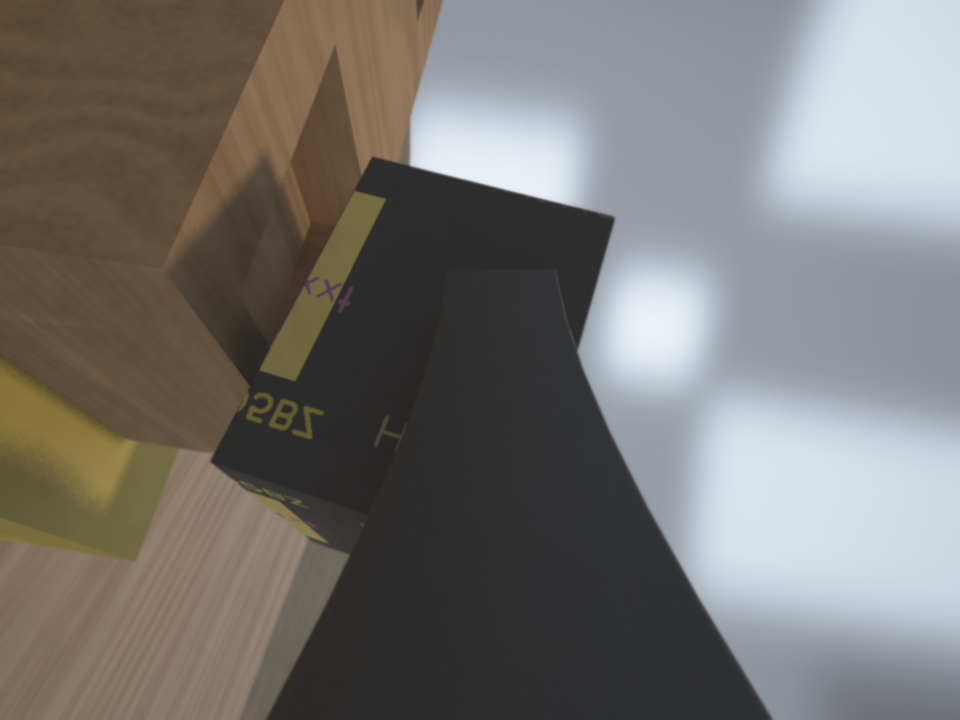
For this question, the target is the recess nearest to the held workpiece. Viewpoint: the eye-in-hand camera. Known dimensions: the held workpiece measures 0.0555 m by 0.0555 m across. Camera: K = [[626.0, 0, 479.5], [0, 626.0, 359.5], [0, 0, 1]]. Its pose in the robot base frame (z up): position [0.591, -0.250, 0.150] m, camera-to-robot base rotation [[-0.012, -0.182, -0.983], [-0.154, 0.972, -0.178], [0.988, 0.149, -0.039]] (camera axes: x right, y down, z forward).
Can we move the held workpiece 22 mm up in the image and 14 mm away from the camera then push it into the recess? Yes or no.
No. Tilt the held workpiece's tail end 7 degrees up in the image and 6 degrees away from the camera, pivoting on its leading end. Then make that move, and slide it straight in.

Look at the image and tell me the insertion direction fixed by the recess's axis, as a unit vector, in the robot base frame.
[0.00, 0.00, -1.00]

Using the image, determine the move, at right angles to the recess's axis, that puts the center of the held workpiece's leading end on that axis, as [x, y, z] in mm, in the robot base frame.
[-8.2, -24.7, 0.0]

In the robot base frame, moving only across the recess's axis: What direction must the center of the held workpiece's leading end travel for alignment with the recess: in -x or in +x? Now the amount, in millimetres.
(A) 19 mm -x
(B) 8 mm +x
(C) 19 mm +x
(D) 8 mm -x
D

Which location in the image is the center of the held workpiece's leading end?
(338, 370)

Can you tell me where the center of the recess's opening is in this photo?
(325, 254)

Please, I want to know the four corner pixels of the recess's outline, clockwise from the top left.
(335, 43), (372, 231), (316, 426), (239, 296)

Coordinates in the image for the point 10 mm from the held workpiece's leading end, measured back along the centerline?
(387, 385)

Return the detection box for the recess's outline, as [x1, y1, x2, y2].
[239, 43, 372, 426]

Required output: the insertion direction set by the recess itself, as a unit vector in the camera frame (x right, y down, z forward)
[-0.99, -0.15, 0.04]

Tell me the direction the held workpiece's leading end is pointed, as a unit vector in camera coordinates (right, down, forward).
[-0.95, -0.27, 0.14]

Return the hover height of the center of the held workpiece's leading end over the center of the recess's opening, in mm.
10

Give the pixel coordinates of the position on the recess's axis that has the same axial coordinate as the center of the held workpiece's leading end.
(370, 260)

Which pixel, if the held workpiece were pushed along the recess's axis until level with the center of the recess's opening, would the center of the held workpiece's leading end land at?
(287, 362)

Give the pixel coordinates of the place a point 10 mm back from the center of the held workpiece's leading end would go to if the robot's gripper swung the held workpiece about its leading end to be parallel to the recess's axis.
(390, 378)
